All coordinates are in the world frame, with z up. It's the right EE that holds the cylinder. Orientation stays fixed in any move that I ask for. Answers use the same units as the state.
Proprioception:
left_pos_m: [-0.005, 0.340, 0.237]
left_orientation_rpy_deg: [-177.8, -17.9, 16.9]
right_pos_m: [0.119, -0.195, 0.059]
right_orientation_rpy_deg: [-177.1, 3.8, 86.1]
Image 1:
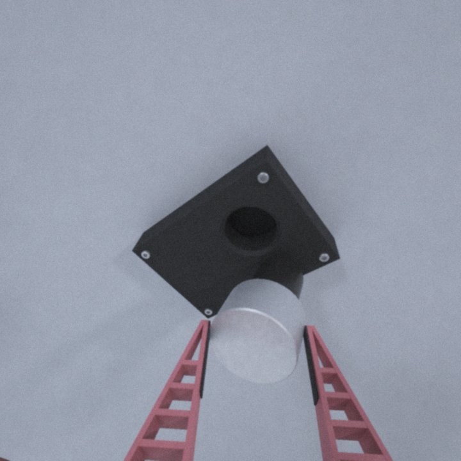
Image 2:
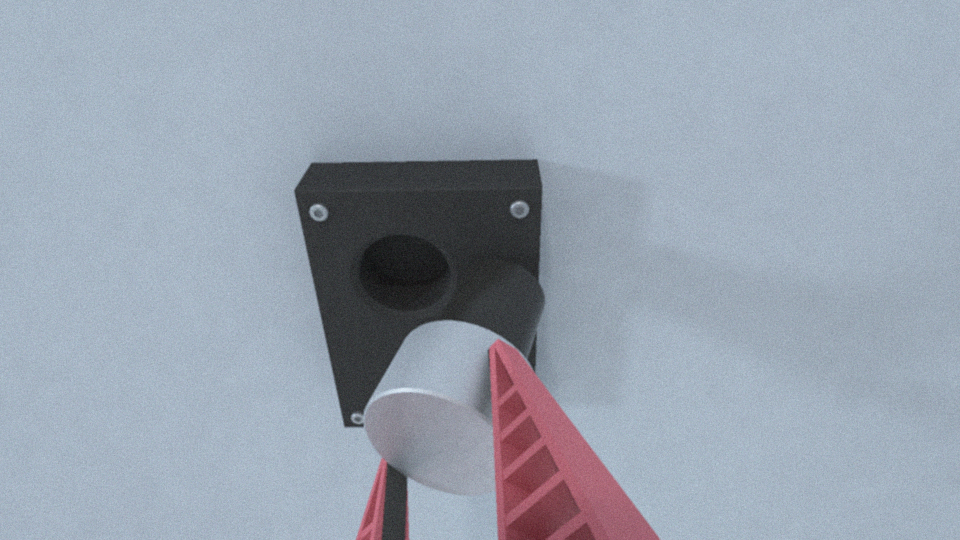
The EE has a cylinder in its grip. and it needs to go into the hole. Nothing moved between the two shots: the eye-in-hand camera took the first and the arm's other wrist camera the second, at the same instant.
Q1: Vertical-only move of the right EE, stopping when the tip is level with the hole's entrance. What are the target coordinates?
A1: [0.119, -0.195, 0.055]
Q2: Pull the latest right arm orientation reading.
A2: [-177.1, 3.8, 86.1]
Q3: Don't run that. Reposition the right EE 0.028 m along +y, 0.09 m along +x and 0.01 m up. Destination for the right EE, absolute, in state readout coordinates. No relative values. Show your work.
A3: Now at [0.119, -0.195, 0.059]
Move by [0.090, 0.028, 0.010]
x: 0.119 + 0.090 = 0.209
y: -0.195 + 0.028 = -0.167
z: 0.059 + 0.010 = 0.069
Answer: [0.209, -0.167, 0.069]
